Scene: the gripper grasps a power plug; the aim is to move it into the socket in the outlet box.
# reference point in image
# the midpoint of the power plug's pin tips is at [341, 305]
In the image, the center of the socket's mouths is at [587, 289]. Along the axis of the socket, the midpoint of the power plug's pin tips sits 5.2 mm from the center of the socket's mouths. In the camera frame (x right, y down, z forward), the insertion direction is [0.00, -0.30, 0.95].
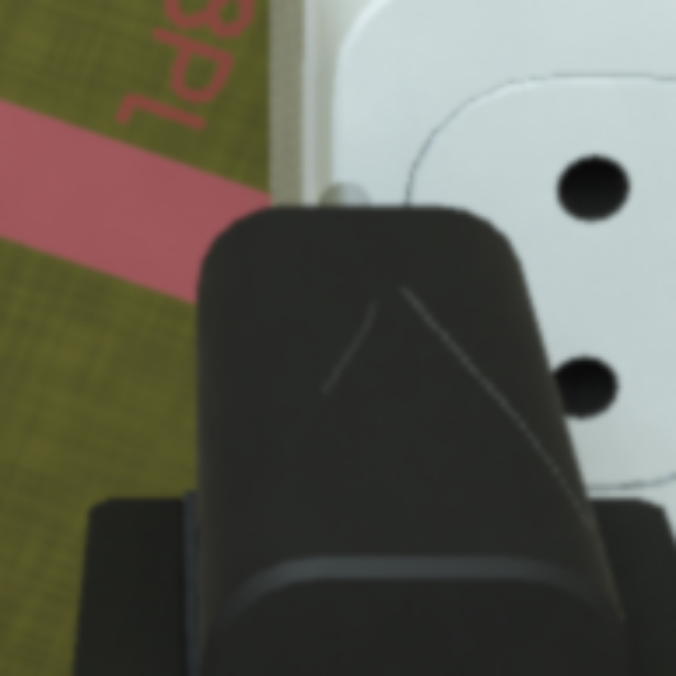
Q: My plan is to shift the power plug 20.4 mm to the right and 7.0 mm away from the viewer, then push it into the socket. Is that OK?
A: Yes. It's already straight, so go ahead.
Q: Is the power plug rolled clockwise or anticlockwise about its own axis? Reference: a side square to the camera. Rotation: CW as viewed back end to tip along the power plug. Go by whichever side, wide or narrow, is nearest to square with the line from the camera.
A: clockwise
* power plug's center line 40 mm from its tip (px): [381, 611]
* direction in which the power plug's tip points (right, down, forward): [0.01, -0.32, 0.95]
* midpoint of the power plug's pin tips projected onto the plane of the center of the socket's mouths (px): [336, 275]
